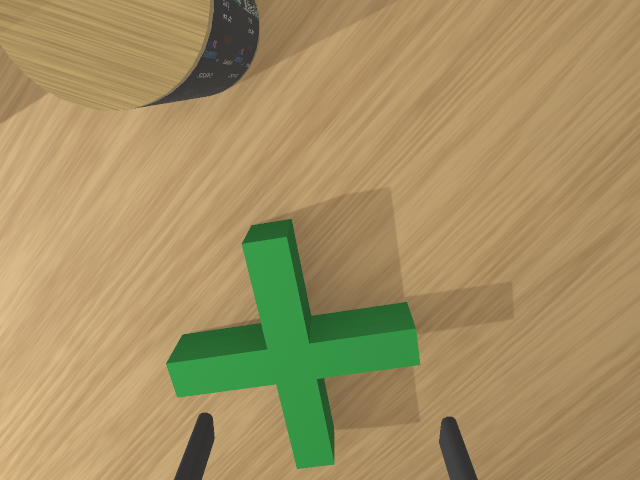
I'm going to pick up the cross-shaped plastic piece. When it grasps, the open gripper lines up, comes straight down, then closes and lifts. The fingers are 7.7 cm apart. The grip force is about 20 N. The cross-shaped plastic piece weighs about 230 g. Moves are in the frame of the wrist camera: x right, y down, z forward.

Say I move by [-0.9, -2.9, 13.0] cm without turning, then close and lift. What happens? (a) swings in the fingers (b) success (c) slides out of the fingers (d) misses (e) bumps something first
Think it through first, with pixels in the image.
Open fingertips: [247, 295] and [370, 296]
Their height above the table: 1.2 cm
Way in: clear.
The fingers overlap it by 2.2 cm from their tips.
Width at the pads: 2.5 cm
Once gripped, the pads press on it head-on.
Weight: about 230 g
Center of mass: [294, 348], 3.6 cm horizontally from the middle of where it's gripped
The pads can hold that.
Answer: b
